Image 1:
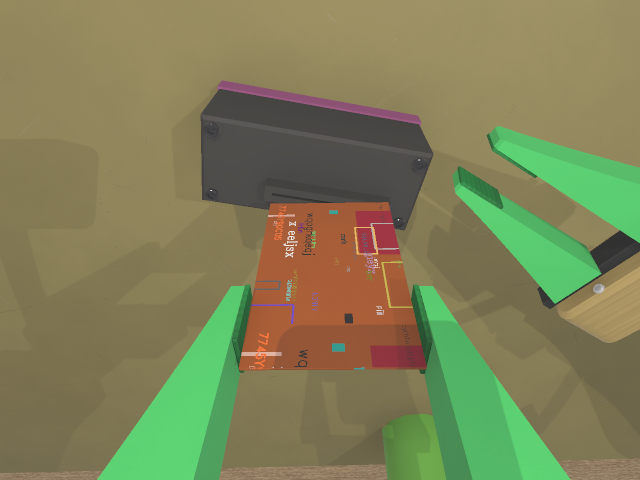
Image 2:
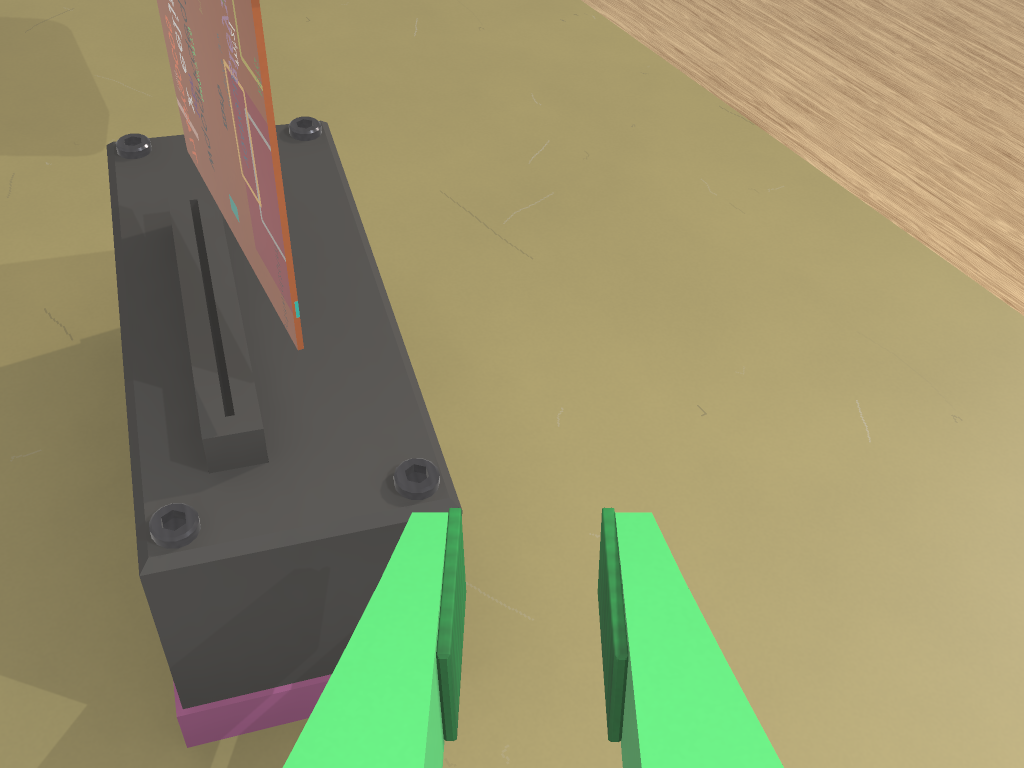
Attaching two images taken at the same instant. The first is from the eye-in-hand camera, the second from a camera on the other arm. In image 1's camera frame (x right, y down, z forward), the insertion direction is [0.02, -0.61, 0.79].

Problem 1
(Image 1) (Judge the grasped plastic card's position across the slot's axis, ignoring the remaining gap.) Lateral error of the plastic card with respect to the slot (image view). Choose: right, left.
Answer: Right
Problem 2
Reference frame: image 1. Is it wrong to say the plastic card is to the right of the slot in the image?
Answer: No
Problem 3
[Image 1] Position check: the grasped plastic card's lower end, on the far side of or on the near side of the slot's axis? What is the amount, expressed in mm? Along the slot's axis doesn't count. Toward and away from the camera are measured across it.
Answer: 5.9 mm to the near side
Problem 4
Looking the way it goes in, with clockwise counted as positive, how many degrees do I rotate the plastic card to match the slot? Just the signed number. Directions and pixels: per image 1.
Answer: +11
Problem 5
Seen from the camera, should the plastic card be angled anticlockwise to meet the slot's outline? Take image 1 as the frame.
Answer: No
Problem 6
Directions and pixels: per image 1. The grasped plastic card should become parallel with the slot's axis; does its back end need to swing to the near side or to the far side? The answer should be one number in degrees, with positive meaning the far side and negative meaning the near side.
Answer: -1
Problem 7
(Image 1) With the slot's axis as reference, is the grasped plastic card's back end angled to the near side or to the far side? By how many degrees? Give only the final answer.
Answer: 1 deg to the far side
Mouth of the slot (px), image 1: [327, 202]
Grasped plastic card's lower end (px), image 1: [329, 203]
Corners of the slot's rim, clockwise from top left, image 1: [273, 193], [379, 209], [379, 212], [273, 195]
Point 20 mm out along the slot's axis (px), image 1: [327, 226]
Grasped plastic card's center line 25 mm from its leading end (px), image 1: [329, 237]
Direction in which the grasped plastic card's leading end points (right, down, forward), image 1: [0.01, -0.63, 0.78]
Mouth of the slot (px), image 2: [209, 296]
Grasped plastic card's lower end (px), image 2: [240, 240]
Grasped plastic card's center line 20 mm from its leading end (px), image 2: [220, 129]
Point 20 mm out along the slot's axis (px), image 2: [191, 192]
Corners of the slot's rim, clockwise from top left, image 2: [190, 203], [197, 202], [234, 410], [224, 412]
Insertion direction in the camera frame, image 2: [-0.06, 0.70, 0.71]
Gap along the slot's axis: 10.0 mm
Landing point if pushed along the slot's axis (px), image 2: [247, 290]
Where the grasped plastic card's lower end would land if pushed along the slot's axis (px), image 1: [329, 192]
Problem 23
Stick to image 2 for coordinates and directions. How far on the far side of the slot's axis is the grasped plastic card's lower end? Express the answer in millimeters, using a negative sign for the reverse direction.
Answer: 0.3
